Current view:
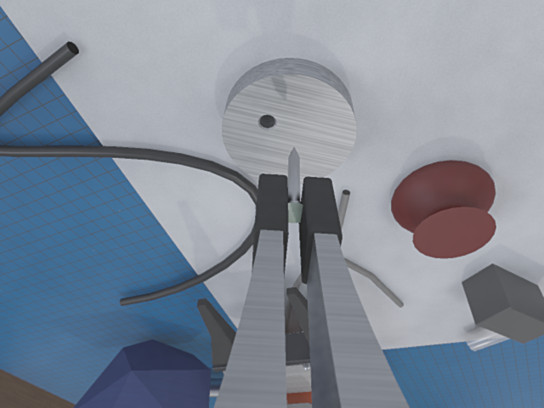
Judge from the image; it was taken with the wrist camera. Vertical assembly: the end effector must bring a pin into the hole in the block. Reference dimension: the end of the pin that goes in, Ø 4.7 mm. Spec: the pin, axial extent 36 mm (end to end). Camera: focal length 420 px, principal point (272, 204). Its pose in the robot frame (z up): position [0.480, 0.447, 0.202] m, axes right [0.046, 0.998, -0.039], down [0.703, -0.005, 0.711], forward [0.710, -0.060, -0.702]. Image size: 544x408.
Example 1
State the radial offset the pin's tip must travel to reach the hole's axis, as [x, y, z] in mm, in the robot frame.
[-1.2, -11.4, 0.0]

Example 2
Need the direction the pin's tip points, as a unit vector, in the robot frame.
[0.00, 0.00, -1.00]

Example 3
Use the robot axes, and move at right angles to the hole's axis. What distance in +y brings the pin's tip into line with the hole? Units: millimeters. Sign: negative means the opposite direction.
-11.4

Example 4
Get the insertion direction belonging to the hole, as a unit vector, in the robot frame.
[0.00, 0.00, -1.00]
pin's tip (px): (294, 147)
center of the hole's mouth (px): (267, 122)
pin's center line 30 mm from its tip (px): (293, 200)
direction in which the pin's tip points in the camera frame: [0.04, -0.71, 0.70]
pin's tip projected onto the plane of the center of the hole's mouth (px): (294, 124)
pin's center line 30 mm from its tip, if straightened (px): (293, 200)
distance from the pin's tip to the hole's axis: 11.5 mm
